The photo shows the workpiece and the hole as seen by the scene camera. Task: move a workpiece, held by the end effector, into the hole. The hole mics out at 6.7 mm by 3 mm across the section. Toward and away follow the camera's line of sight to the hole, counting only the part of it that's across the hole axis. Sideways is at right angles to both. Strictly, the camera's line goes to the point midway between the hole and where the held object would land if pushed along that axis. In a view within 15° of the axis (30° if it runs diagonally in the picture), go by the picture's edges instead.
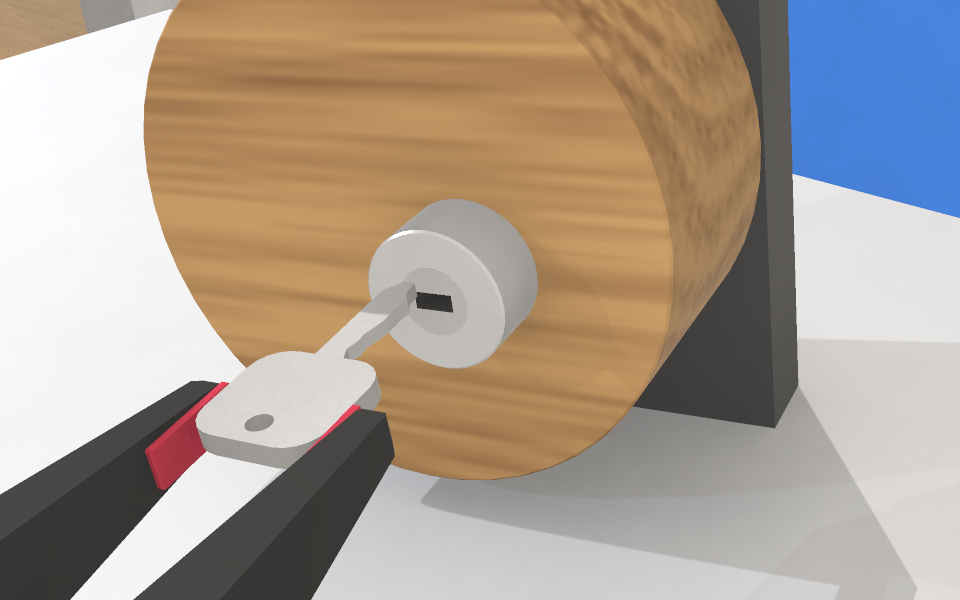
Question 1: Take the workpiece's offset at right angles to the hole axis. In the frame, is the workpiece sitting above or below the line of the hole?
Above
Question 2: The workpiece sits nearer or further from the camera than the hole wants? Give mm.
Nearer, 3.4 mm.
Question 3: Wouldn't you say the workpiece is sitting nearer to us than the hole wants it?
Yes
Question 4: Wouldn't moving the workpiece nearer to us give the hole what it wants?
No
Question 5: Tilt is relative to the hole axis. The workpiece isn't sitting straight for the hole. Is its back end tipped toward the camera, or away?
Away
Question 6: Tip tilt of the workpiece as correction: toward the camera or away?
As correction, the tip should be tilted 3° away from the camera.
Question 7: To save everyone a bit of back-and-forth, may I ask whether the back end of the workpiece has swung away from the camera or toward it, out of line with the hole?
Away
